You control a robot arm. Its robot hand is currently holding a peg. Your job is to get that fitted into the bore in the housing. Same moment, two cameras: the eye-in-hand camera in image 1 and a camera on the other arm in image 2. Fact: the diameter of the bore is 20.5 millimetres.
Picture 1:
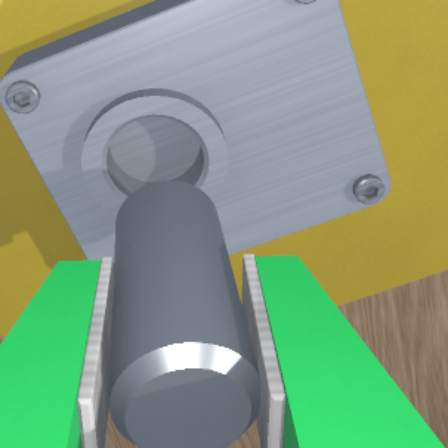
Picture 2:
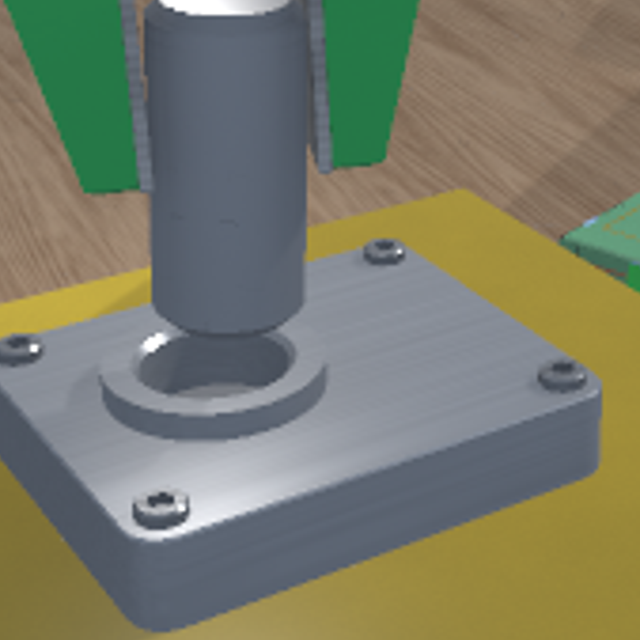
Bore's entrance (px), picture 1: x=155, y=163
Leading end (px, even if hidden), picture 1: x=166, y=219
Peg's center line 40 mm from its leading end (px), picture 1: x=186, y=393
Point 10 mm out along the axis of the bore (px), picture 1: x=155, y=188
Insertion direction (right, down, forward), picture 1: [-0.03, -0.37, 0.93]
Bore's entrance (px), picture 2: x=214, y=358
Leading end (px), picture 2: x=229, y=311
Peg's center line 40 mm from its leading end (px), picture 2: x=225, y=22
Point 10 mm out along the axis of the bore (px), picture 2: x=210, y=293
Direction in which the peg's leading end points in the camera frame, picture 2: [-0.06, 0.92, 0.38]
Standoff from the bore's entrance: 10.3 mm
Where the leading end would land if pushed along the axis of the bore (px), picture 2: x=233, y=380
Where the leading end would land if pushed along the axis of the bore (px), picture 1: x=165, y=191
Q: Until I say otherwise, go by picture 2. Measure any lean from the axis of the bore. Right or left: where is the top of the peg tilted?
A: right
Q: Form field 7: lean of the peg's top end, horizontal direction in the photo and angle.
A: Right, 2.2°
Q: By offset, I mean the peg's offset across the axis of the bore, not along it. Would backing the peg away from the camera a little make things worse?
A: No
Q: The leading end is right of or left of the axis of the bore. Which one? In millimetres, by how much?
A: Right, 2.4 mm
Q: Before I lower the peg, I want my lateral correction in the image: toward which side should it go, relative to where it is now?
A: The left.
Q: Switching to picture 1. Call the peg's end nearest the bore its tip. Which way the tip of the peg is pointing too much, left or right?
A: It points too much to the left.
